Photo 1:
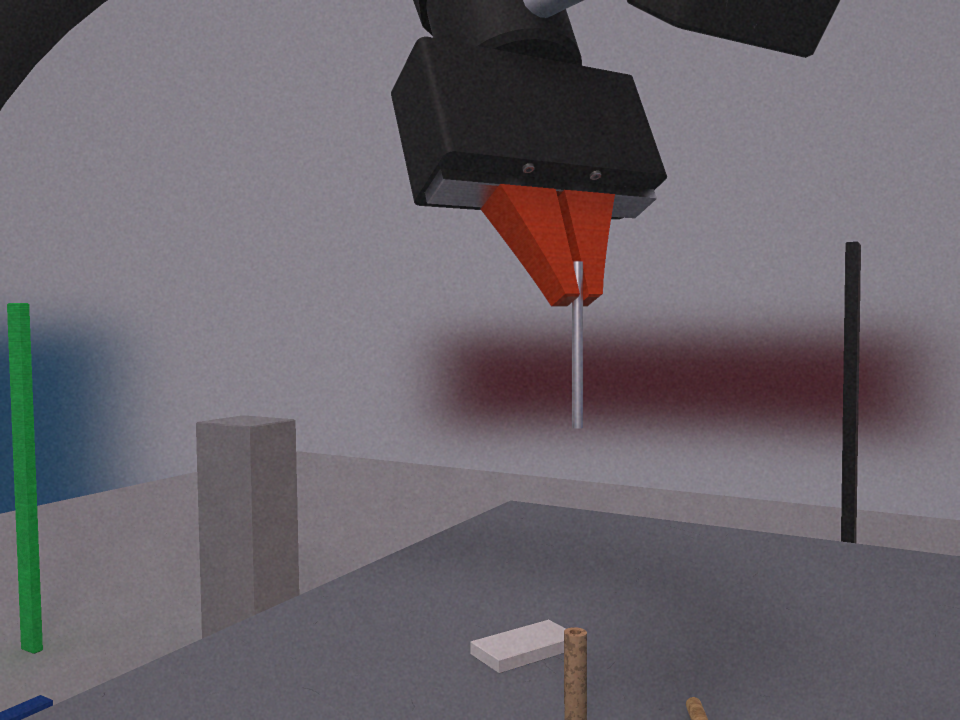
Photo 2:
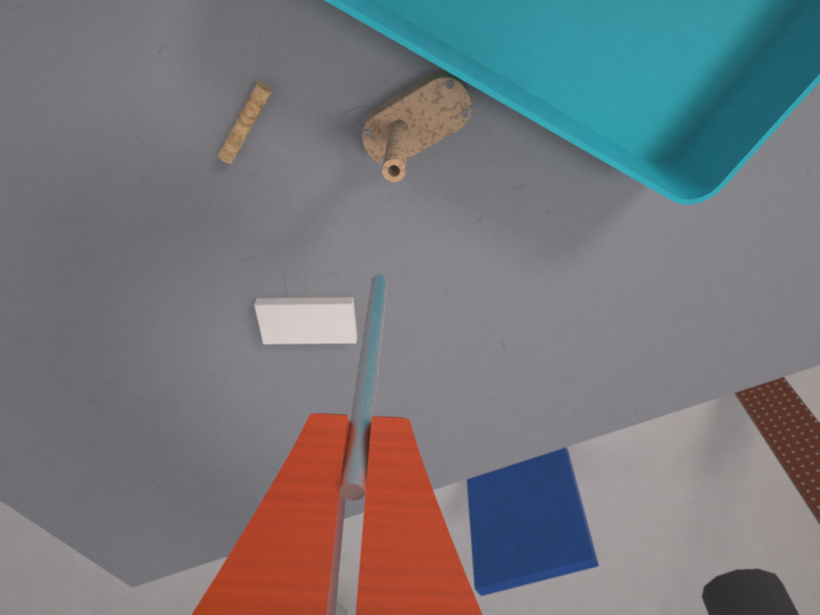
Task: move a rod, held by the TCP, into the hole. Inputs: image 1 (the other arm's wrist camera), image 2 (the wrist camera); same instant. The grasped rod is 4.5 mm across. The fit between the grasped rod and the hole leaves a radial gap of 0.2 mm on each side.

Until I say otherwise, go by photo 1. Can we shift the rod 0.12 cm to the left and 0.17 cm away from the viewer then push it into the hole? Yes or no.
Yes. It's already straight, so go ahead.
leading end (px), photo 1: (577, 427)
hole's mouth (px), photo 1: (575, 632)
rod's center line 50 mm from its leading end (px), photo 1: (577, 306)
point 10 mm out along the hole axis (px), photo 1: (575, 608)
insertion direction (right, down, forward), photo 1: [0.01, 1.00, 0.05]
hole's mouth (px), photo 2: (393, 170)
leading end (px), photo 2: (379, 281)
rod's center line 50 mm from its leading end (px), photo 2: (362, 415)
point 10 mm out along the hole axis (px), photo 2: (392, 180)
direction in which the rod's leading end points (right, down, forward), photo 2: [0.02, -0.57, 0.82]
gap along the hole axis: 8.71 cm
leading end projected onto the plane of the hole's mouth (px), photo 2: (394, 165)
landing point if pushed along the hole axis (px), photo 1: (578, 633)
